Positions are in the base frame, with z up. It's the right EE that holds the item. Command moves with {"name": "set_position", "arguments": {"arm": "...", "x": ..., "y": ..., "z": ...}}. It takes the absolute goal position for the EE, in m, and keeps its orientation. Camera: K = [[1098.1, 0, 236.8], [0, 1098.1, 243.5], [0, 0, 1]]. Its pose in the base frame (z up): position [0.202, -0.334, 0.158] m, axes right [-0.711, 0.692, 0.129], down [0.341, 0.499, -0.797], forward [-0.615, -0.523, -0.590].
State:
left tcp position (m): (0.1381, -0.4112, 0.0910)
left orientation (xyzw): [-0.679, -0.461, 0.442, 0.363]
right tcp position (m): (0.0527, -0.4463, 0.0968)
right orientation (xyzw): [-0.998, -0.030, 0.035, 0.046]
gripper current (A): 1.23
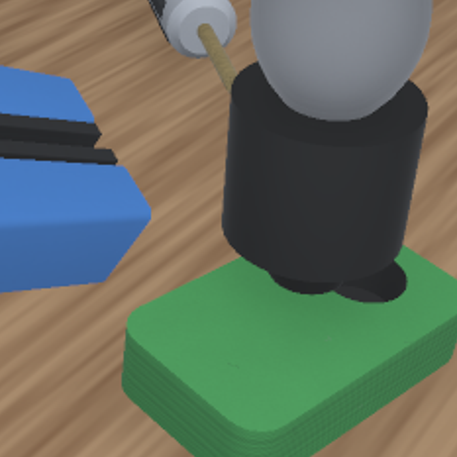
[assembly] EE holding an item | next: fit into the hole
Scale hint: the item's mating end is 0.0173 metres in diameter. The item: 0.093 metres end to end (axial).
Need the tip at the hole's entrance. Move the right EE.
{"name": "set_position", "arguments": {"arm": "right", "x": 0.0410, "y": -0.4400, "z": 0.0947}}
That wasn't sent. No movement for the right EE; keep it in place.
{"name": "set_position", "arguments": {"arm": "right", "x": 0.0527, "y": -0.4463, "z": 0.0968}}
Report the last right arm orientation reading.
[-0.998, -0.030, 0.035, 0.046]
